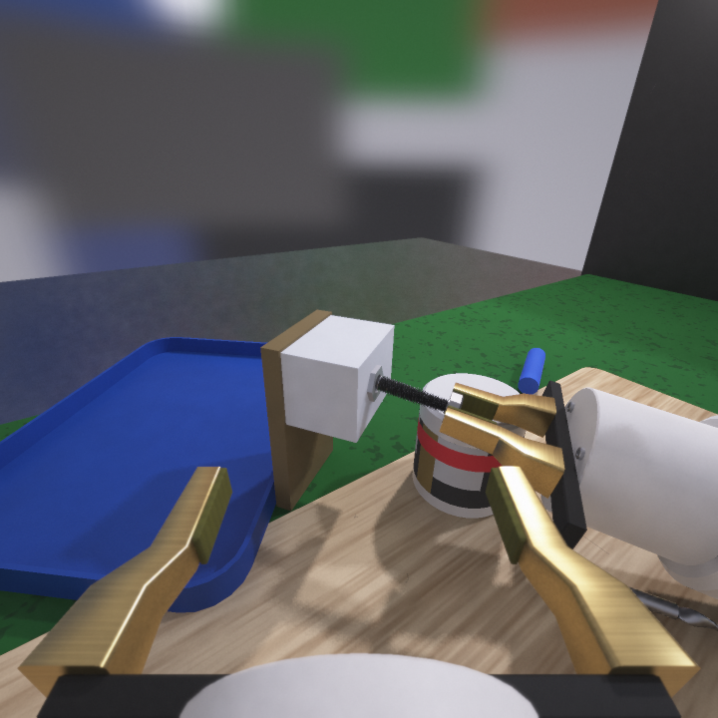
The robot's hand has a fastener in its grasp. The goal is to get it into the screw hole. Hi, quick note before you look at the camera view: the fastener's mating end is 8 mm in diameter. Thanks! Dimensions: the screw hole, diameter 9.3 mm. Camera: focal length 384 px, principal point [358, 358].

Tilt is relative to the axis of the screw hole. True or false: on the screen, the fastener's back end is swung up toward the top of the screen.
False
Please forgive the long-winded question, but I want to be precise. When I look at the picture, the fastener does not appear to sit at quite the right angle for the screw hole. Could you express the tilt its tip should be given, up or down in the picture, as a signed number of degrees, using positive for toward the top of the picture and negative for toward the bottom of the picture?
-8°
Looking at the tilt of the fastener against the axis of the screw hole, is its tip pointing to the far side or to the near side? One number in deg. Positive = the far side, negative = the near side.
-5
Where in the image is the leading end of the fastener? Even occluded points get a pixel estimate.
[379, 382]
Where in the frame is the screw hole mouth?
[377, 383]
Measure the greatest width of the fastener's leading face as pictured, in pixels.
16 px
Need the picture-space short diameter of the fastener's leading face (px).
3 px
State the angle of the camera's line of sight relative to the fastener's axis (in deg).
81°
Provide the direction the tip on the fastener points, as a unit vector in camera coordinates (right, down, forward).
[-0.92, -0.32, 0.23]
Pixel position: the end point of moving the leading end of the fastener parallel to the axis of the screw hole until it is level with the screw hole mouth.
[377, 382]
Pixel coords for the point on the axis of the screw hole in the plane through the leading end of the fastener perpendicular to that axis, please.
[379, 384]
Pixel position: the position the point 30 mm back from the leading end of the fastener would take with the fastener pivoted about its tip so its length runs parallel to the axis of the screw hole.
[441, 395]
